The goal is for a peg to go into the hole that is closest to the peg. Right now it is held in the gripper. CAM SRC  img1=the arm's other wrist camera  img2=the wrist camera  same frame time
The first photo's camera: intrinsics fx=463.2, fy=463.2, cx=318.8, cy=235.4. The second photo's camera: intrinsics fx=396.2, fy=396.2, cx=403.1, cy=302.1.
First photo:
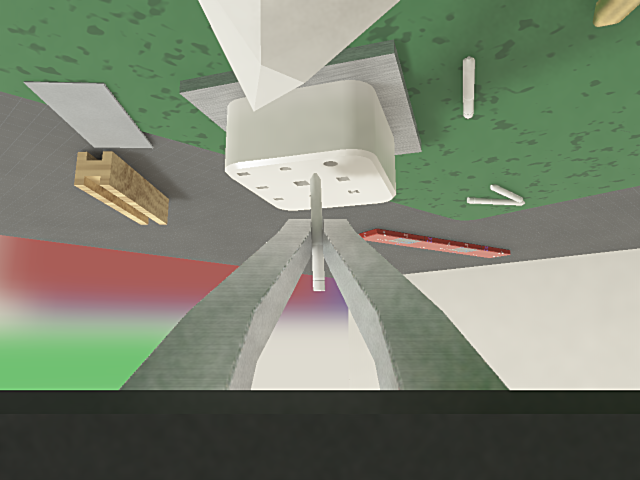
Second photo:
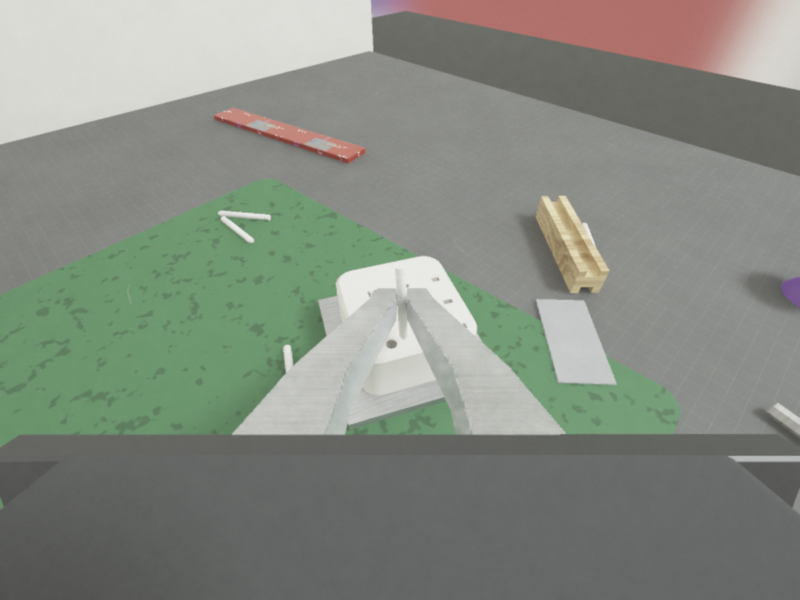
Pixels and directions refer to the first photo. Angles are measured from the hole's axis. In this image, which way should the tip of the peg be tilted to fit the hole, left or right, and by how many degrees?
Right, 1.9 degrees

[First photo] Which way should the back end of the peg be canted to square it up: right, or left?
It should be canted left.

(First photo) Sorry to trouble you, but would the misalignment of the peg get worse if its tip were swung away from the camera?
No

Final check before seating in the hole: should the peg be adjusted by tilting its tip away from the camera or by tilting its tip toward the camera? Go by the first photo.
It should be adjusted by tilting its tip 1.7° away from the camera.

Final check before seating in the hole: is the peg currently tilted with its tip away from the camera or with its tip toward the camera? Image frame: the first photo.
It is tilted with its tip 1.7° toward the camera.

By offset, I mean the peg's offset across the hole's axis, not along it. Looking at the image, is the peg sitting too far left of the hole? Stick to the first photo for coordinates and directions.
Yes

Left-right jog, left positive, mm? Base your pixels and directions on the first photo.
-5.7 mm
